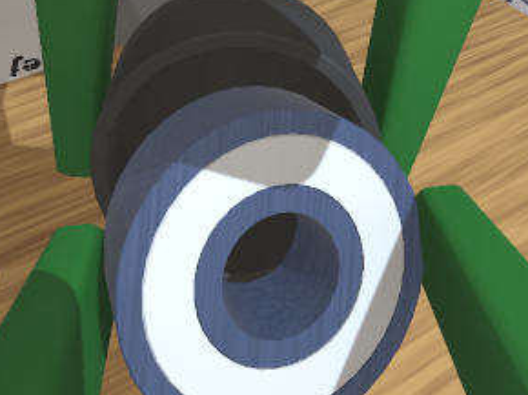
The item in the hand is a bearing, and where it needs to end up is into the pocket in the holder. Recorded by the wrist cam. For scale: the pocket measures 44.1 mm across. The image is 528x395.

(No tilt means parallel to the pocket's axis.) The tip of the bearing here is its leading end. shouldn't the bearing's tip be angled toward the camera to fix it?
yes
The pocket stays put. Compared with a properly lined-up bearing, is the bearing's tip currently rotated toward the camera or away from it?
The tip is rotated 15.0° away from the camera.
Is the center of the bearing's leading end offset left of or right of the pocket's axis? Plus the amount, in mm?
Right, 0.9 mm
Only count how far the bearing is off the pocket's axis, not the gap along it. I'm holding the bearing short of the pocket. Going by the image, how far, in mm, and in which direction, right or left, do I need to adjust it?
0.9 mm, left
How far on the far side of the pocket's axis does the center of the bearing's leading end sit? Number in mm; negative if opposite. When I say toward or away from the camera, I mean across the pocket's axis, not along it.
2.7
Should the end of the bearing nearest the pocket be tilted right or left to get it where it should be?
right
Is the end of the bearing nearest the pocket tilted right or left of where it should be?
left
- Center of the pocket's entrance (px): (237, 167)
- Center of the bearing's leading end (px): (246, 228)
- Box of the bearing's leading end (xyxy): [102, 87, 372, 374]
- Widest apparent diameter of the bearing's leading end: 298 px
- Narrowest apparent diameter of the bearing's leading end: 257 px
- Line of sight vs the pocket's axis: 34.9°
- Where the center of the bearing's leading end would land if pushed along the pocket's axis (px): (243, 181)
